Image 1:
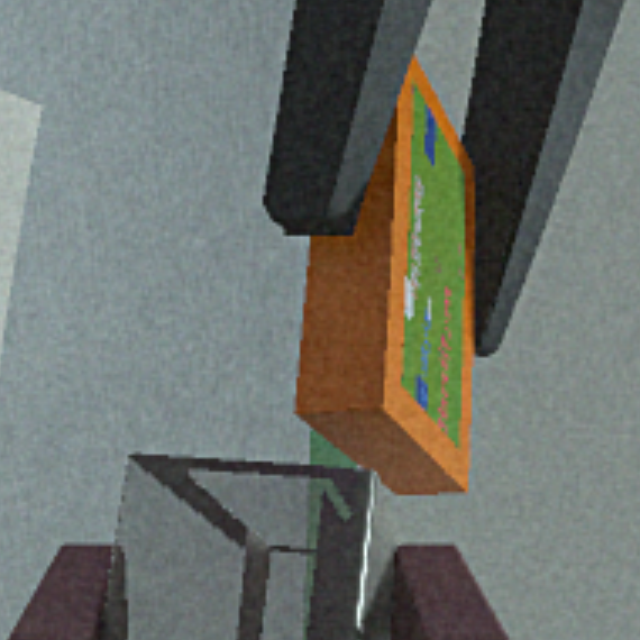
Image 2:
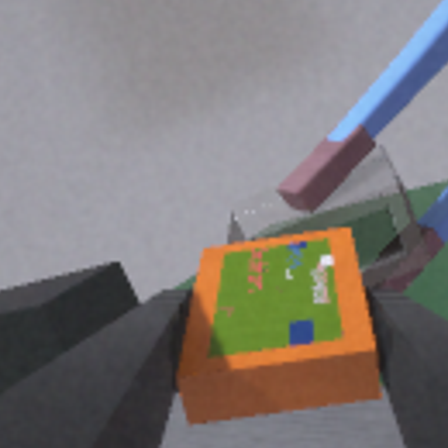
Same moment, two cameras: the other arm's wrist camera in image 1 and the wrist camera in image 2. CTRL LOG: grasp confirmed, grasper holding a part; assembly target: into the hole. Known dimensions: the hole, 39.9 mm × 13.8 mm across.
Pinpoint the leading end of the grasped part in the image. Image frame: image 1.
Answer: [390, 458]

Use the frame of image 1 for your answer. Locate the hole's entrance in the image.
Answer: [294, 517]

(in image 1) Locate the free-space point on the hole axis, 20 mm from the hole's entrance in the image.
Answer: [311, 364]

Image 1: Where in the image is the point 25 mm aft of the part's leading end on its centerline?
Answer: [400, 289]

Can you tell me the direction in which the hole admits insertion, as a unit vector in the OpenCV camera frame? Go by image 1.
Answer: [-0.12, 0.95, -0.28]

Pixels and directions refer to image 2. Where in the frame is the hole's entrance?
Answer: [328, 258]

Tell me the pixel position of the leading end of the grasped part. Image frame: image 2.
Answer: [279, 257]

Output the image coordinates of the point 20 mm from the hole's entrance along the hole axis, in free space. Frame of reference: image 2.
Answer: [333, 290]

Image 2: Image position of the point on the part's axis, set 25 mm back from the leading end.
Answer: [280, 305]

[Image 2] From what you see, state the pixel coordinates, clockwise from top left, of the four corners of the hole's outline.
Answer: [250, 263], [388, 208], [405, 252], [270, 304]

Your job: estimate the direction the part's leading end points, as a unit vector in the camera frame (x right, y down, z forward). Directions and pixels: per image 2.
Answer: [-0.04, -0.46, 0.89]

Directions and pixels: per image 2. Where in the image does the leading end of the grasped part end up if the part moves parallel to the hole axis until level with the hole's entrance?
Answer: [279, 240]

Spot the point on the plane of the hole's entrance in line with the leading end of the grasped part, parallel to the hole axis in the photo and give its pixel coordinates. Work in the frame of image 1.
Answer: [382, 539]

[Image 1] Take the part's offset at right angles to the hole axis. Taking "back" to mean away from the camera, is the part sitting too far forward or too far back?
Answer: too far back

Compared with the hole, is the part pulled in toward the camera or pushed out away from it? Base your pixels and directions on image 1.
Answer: Pushed out

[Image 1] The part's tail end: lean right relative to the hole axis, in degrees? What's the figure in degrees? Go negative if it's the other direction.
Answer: -1

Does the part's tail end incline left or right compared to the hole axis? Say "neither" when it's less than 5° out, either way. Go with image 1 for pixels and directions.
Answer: neither

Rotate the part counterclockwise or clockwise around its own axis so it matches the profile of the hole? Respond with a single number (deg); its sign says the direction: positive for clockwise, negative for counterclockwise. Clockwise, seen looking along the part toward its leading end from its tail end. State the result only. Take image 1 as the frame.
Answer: -14

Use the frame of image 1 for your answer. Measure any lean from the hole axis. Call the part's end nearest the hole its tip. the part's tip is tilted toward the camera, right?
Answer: yes

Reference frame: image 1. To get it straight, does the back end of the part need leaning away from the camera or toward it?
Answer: Toward the camera

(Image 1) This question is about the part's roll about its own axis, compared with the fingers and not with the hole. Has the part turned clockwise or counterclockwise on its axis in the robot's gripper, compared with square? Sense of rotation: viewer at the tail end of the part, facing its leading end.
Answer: Counterclockwise
